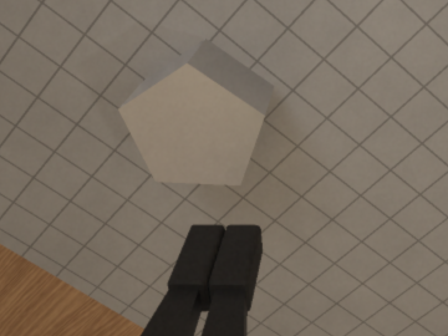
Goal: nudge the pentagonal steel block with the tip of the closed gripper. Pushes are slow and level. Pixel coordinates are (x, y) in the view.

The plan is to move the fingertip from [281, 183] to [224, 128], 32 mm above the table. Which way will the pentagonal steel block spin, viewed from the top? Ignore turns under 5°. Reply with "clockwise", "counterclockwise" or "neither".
counterclockwise
